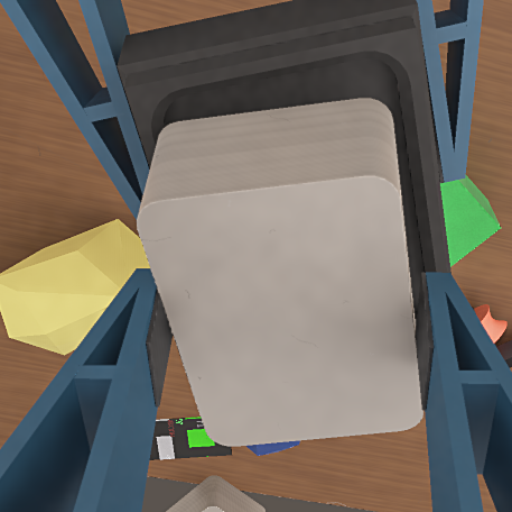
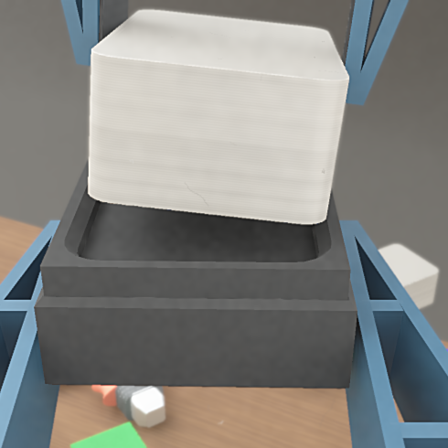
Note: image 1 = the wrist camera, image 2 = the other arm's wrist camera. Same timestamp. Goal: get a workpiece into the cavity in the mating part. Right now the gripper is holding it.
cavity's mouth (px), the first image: [306, 224]
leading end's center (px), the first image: [296, 243]
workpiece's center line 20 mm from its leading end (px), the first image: [293, 314]
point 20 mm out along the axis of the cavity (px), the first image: [313, 283]
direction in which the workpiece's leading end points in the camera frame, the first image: [0.00, -0.67, 0.74]
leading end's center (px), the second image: [215, 162]
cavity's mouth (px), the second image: [203, 184]
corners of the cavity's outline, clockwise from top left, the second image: [117, 132], [300, 134], [322, 256], [70, 254]
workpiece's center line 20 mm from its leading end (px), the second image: [225, 58]
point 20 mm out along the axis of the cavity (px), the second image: [202, 84]
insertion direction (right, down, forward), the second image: [0.00, 0.86, 0.51]
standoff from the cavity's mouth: 4.2 mm
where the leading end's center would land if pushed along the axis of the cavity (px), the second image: [215, 182]
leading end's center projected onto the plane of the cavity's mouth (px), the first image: [295, 232]
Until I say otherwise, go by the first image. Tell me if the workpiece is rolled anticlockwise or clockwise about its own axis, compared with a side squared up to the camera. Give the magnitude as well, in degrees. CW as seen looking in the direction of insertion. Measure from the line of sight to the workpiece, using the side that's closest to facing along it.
anticlockwise, 11.6°
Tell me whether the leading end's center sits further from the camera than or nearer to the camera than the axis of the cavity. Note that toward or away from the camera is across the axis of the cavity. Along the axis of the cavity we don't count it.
further
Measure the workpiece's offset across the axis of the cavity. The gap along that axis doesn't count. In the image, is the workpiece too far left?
Yes
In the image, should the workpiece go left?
No
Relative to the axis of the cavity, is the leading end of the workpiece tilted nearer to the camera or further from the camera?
nearer
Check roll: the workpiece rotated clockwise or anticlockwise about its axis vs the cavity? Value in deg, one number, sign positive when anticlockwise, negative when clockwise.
-2.0
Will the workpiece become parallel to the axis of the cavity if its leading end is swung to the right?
no
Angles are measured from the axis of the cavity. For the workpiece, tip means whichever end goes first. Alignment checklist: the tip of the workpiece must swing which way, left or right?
left
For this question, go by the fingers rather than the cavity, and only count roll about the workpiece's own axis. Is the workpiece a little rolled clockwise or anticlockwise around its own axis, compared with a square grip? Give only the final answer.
anticlockwise
